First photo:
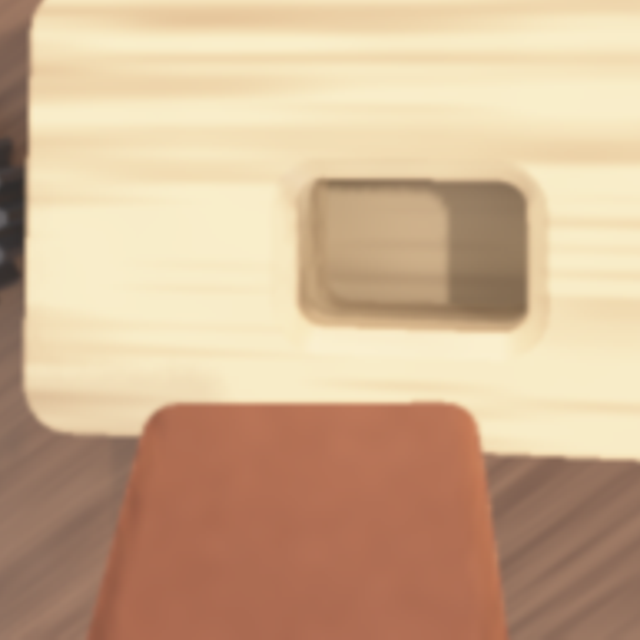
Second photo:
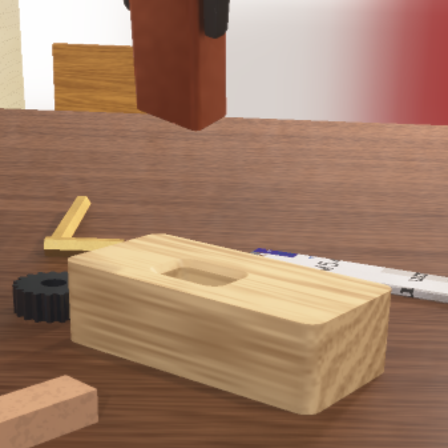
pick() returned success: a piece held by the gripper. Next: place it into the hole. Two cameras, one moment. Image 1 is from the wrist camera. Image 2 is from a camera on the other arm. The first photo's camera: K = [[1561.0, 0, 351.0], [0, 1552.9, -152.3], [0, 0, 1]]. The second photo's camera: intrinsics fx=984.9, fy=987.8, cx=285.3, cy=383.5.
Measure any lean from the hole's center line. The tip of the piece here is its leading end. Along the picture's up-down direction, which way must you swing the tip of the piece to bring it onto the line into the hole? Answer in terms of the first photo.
Downward
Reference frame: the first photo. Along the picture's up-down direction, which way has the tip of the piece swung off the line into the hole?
Upward
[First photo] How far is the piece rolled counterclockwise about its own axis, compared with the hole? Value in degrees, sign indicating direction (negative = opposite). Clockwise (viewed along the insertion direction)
-1
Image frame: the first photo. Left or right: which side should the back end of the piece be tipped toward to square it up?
Left
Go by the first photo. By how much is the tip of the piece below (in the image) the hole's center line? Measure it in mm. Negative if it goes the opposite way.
8.6
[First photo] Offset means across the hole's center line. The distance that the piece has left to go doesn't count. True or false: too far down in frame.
True
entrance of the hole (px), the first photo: [407, 257]
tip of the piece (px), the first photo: [311, 497]
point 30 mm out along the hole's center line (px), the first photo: [347, 316]
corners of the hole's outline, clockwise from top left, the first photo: [291, 178], [525, 182], [528, 339], [291, 331]
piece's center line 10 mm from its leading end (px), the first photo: [306, 596]
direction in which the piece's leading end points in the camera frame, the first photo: [0.01, -0.16, 0.99]
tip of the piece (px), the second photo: [181, 111]
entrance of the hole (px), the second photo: [199, 271]
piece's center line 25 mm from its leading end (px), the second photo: [177, 14]
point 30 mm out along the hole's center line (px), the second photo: [200, 164]
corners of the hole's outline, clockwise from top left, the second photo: [153, 269], [184, 259], [245, 274], [214, 285]
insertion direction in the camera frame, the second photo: [-0.04, 0.92, 0.39]
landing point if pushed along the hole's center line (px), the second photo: [181, 278]
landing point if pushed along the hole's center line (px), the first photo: [413, 352]
